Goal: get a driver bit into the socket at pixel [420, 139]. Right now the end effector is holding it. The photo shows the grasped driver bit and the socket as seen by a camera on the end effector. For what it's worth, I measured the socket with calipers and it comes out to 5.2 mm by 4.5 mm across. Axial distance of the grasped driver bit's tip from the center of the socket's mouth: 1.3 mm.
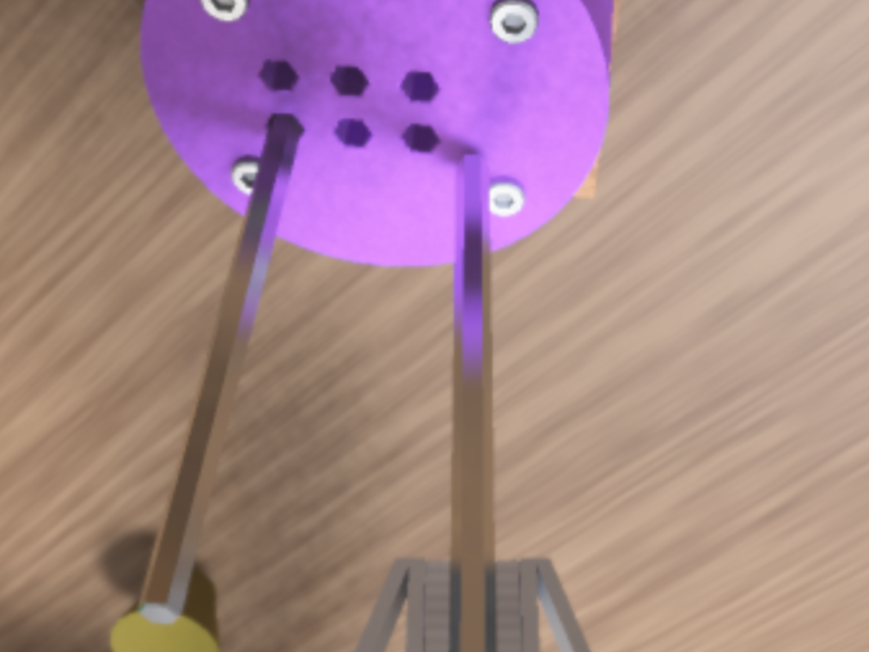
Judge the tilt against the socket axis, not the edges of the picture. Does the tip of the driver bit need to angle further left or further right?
Further right

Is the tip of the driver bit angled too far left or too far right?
Too far left

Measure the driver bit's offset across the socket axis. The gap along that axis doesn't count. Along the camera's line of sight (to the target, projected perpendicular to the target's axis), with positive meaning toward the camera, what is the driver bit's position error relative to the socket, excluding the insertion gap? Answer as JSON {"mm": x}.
{"mm": -2}

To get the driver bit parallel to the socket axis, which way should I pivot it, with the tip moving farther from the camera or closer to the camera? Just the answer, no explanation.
closer
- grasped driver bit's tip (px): (472, 166)
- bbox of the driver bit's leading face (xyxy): [456, 153, 488, 178]
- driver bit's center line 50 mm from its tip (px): (472, 446)
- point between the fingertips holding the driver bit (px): (472, 569)
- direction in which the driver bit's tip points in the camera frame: [0.00, -0.78, 0.63]
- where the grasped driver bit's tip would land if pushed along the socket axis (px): (473, 159)
